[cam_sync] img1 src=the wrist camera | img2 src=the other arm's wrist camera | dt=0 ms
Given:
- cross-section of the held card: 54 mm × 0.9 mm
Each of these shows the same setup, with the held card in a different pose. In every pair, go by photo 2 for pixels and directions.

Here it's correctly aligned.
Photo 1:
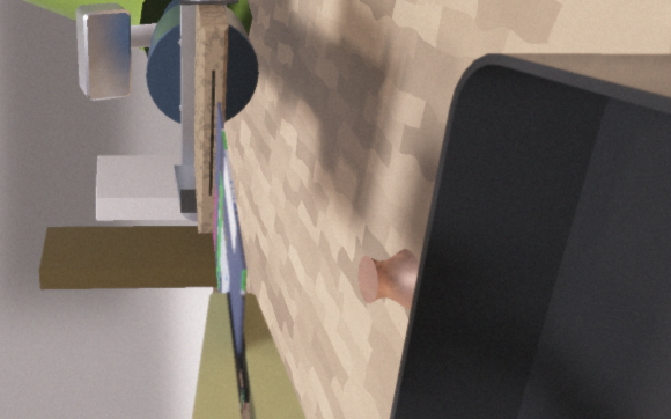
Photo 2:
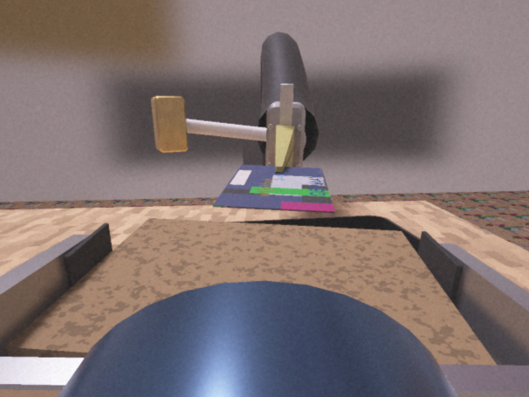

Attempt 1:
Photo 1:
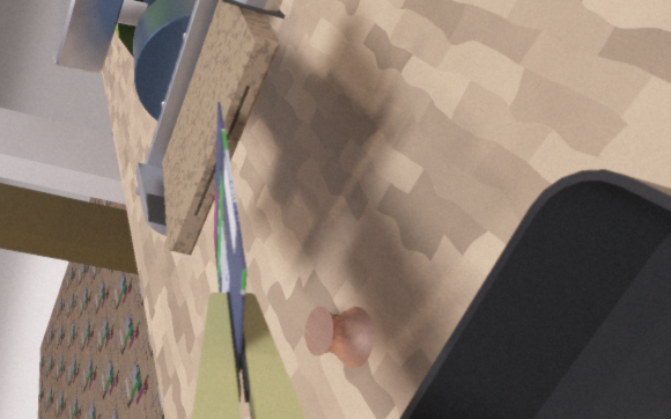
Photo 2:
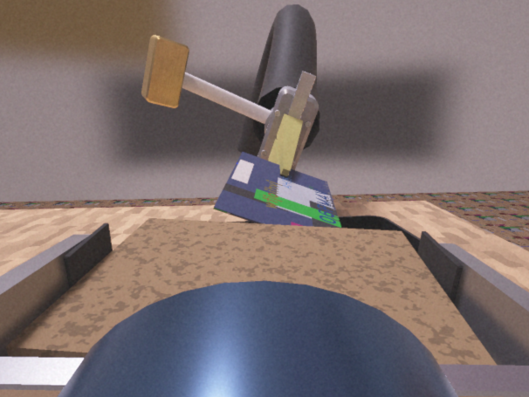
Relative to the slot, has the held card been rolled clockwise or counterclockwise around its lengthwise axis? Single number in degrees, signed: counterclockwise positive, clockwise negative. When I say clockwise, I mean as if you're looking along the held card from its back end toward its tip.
+18
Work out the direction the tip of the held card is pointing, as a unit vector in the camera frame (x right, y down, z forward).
[-0.04, 0.40, -0.91]
